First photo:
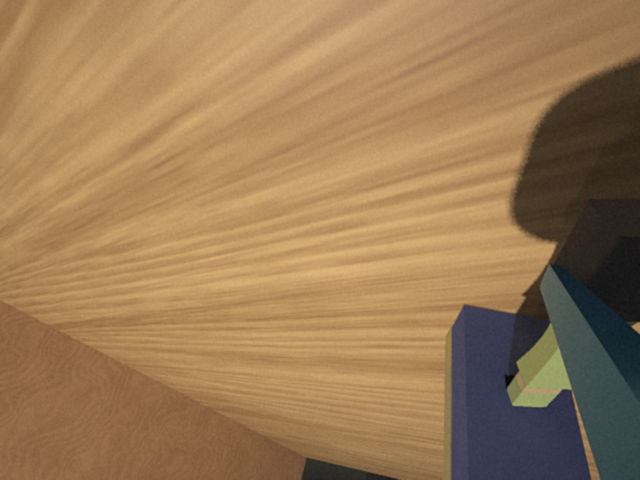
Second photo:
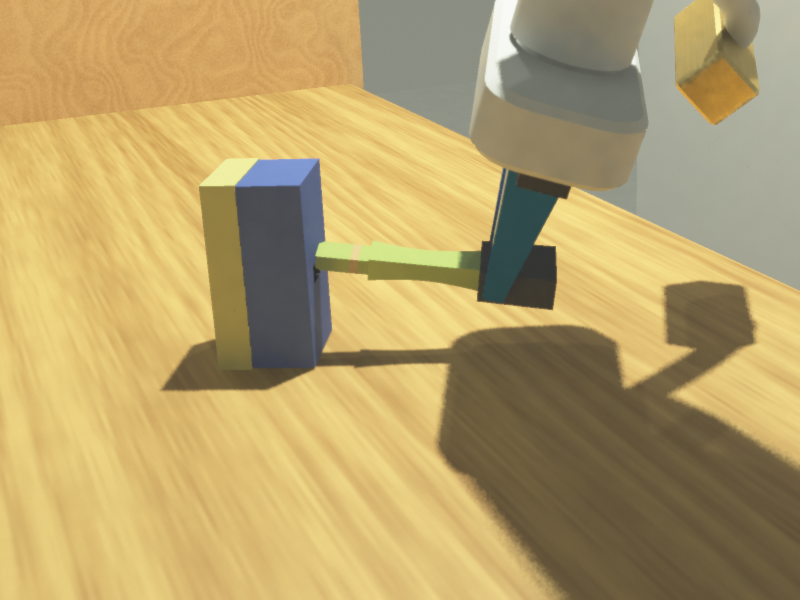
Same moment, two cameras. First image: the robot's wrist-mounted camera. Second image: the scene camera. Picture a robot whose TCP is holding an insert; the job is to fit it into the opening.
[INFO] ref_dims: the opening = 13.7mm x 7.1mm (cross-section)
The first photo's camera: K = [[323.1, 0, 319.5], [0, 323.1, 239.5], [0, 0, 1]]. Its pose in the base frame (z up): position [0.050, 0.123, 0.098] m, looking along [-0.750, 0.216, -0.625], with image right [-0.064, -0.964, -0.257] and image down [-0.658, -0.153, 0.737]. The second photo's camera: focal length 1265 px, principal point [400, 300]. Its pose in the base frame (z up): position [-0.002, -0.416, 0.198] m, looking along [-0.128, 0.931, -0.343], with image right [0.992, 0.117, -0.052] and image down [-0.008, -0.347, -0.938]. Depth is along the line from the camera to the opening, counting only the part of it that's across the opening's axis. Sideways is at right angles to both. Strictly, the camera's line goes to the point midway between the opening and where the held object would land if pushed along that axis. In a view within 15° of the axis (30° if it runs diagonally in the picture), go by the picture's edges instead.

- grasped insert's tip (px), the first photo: [524, 399]
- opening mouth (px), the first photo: [522, 385]
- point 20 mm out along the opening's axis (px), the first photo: [543, 368]
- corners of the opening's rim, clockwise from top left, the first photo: [504, 373], [538, 381], [541, 398], [505, 390]
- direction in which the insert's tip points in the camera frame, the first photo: [0.07, 0.75, 0.66]
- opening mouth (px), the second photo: [316, 270]
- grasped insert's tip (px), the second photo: [317, 255]
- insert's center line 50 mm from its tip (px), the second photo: [440, 266]
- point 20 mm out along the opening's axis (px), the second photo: [365, 269]
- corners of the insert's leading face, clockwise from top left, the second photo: [319, 243], [318, 254], [315, 267], [315, 256]
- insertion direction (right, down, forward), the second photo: [-0.99, 0.01, 0.13]
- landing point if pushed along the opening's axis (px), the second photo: [315, 255]
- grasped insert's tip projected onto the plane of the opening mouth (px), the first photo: [523, 400]
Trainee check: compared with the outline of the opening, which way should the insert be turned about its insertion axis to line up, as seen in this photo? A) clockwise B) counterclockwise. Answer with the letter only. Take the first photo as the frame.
A
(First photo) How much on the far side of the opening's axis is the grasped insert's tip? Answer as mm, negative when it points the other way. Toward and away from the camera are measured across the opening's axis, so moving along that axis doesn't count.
-4.5
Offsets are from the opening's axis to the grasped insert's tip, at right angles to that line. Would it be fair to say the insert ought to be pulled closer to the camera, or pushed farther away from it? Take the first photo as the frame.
pushed
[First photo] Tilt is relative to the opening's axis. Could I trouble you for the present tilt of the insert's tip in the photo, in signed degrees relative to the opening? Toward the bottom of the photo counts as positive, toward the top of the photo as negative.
+7°
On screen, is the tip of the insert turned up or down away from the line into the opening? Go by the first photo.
down
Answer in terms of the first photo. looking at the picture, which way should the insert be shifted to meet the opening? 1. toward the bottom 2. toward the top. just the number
2
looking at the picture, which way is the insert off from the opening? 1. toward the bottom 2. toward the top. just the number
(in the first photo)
1
